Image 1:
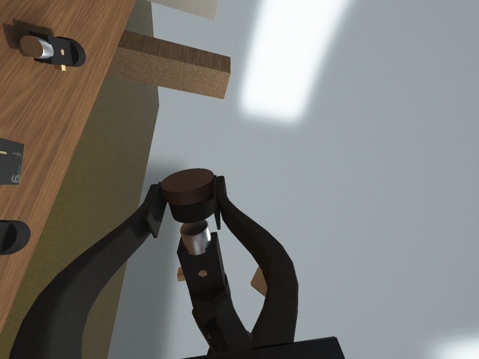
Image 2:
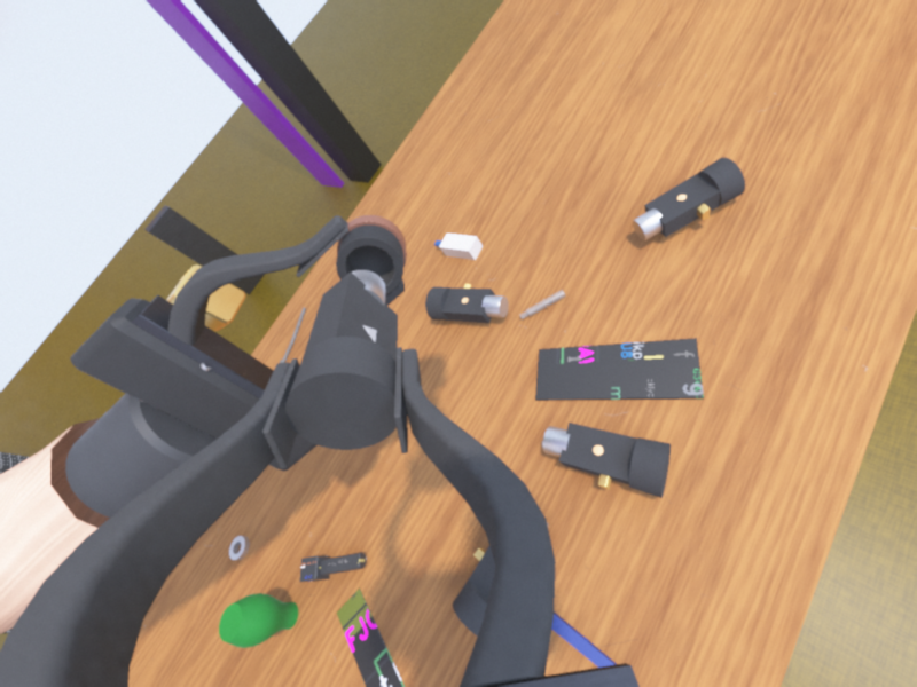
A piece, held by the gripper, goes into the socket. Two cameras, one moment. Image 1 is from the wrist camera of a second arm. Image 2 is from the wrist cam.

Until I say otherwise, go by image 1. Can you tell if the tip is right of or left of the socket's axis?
Left
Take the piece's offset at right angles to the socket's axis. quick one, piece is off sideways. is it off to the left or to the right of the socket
to the left
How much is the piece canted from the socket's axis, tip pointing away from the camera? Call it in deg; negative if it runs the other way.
0
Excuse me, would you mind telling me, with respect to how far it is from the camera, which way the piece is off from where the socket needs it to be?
Too near the camera
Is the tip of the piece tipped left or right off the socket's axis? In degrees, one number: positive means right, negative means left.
0
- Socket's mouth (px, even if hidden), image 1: [195, 209]
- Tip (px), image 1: [194, 226]
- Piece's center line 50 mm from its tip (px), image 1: [206, 275]
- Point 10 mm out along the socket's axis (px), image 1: [197, 221]
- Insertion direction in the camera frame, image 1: [-0.10, -0.89, -0.44]
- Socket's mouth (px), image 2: [370, 268]
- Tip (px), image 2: [363, 288]
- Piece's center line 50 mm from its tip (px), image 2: [353, 358]
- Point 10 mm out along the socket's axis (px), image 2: [368, 278]
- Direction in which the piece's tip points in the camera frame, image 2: [-0.11, -0.60, 0.79]
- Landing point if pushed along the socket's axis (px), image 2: [365, 278]
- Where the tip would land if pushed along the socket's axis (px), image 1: [191, 214]
